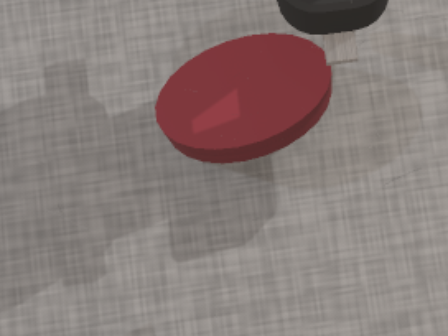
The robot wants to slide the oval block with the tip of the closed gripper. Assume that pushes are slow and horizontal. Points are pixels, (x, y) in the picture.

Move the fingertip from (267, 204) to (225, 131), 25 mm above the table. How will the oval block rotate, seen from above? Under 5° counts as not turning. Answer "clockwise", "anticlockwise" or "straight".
clockwise

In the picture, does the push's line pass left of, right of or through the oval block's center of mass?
Left of it

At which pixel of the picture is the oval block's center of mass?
(246, 99)

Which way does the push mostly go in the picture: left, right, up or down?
up
